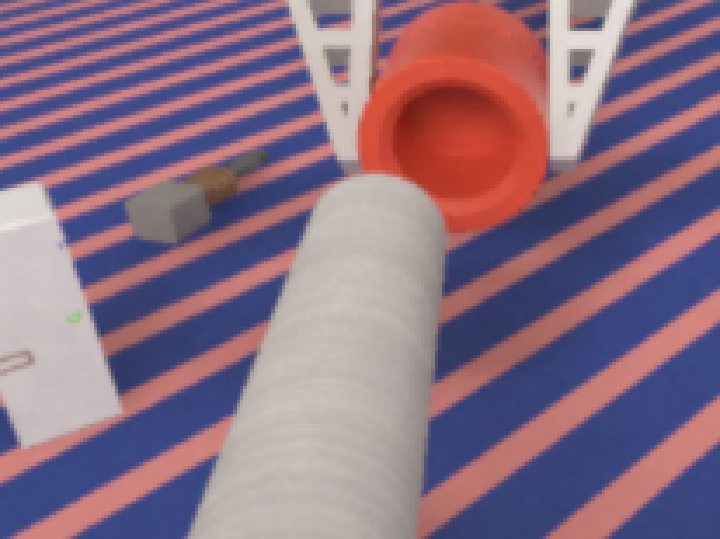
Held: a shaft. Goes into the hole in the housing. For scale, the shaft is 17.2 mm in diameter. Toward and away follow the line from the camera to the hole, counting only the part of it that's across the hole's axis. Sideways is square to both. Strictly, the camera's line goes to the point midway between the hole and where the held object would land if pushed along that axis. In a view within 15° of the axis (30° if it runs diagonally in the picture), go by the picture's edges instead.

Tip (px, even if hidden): (379, 232)
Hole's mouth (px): (453, 148)
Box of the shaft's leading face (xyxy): [319, 179, 437, 283]
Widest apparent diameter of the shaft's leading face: 119 px
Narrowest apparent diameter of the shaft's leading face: 103 px
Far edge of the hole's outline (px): (437, 201)
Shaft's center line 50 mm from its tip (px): (324, 466)
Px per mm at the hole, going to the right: 6.4
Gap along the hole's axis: 36.2 mm
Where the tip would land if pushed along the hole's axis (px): (414, 133)
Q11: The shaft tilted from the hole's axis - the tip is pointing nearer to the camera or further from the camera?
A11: Further
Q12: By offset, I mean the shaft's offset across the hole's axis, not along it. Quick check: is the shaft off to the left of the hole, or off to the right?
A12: It's off to the left.
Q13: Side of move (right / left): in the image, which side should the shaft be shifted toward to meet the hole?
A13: Right
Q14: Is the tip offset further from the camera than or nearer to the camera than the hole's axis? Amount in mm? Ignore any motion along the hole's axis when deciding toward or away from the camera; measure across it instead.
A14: Nearer, 0.5 mm
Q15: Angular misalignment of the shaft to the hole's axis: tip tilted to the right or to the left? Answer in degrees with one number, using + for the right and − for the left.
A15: -3
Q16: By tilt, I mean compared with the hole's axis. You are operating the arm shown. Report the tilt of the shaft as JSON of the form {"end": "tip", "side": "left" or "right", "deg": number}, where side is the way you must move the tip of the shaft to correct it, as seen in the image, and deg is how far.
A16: {"end": "tip", "side": "right", "deg": 3}
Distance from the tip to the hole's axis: 6.6 mm
